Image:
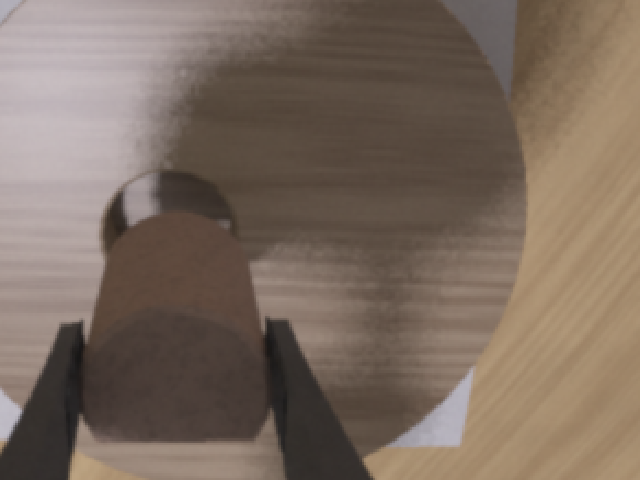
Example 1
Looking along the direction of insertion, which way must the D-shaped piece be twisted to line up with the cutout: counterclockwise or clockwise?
clockwise
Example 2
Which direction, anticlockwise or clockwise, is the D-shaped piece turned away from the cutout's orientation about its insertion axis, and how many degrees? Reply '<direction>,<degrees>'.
anticlockwise,2
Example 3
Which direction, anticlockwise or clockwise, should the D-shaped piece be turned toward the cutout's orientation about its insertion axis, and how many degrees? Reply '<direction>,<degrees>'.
clockwise,2
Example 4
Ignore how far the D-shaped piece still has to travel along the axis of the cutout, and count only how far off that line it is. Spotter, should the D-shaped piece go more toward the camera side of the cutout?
Yes
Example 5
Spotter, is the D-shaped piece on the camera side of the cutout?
No
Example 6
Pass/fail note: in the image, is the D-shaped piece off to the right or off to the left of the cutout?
Off to the right
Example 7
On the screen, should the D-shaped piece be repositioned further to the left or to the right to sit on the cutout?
It should be repositioned further to the left.
